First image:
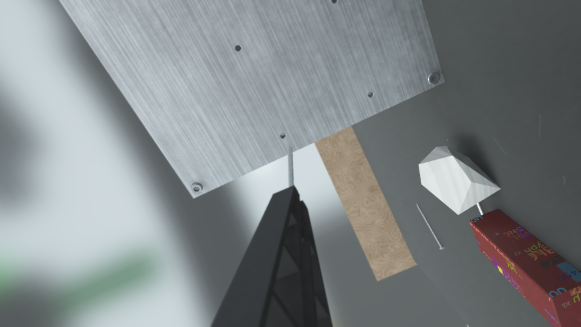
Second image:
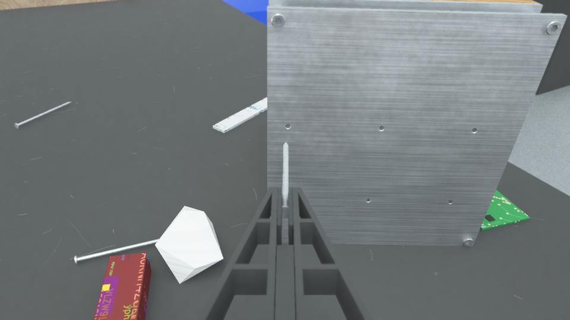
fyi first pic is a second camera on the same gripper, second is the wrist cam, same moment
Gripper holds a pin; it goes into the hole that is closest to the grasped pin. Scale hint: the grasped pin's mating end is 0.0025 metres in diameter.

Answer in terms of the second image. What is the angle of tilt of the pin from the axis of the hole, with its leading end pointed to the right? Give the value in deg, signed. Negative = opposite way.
0
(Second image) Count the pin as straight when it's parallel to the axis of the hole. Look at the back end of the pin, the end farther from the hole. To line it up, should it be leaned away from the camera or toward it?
Away
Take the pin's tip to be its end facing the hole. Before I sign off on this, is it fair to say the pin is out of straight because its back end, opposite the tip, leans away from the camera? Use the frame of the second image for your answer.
No
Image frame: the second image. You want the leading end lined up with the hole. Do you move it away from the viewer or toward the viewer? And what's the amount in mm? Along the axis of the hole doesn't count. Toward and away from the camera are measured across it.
Toward, 2.3 mm
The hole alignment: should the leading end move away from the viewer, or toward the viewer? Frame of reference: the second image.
Toward
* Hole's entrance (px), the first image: [283, 135]
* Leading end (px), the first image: [290, 145]
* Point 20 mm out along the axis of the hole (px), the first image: [286, 150]
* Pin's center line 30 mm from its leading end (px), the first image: [290, 173]
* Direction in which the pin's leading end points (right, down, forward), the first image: [-0.01, -0.47, 0.88]
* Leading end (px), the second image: [285, 142]
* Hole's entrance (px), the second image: [287, 126]
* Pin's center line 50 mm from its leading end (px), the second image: [285, 193]
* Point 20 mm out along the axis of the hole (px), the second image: [288, 144]
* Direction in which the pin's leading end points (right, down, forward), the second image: [0.01, -0.48, 0.88]
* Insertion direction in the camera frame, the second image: [0.00, -0.56, 0.83]
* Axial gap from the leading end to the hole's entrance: 13.9 mm
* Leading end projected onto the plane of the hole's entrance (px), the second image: [285, 129]
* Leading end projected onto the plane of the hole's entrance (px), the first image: [287, 135]
